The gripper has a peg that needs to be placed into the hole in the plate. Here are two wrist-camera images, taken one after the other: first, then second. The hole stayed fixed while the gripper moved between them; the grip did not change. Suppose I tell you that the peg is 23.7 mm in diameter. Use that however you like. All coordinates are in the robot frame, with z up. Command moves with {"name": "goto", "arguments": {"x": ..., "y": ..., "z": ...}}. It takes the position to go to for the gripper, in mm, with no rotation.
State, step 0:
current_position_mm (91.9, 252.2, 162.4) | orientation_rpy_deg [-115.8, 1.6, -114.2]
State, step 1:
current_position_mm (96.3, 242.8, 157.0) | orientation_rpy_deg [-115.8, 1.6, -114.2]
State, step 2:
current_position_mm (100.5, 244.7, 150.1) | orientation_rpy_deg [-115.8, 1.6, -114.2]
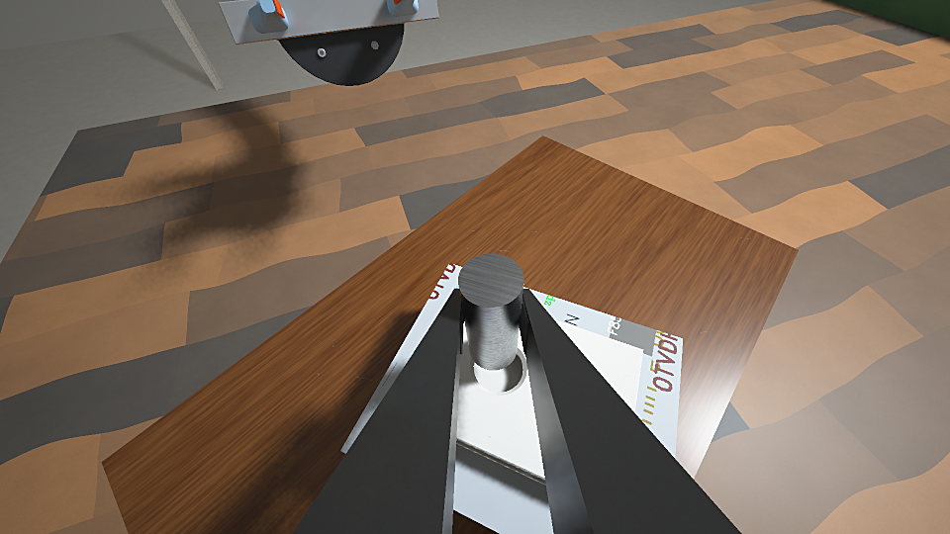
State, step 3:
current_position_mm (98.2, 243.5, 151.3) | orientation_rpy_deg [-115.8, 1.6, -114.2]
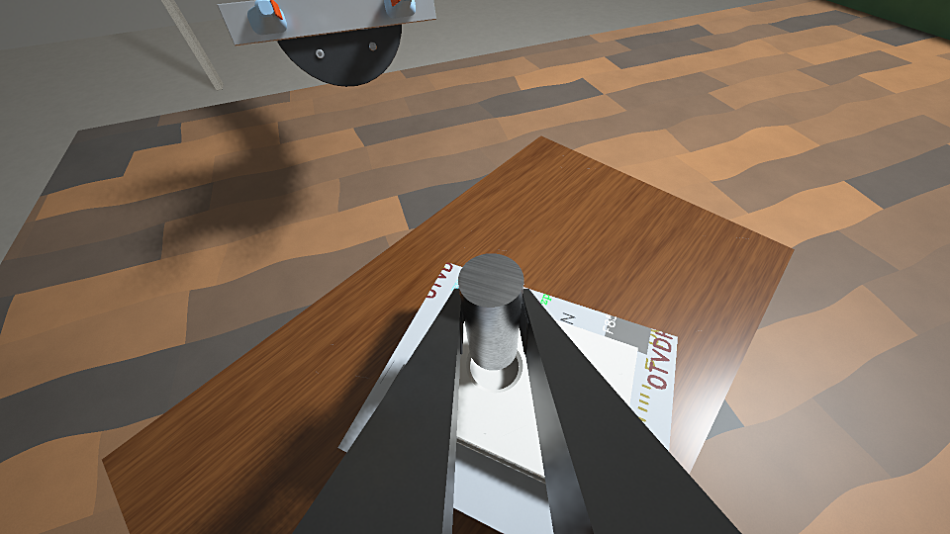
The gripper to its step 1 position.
{"name": "goto", "arguments": {"x": 96.3, "y": 242.8, "z": 157.0}}
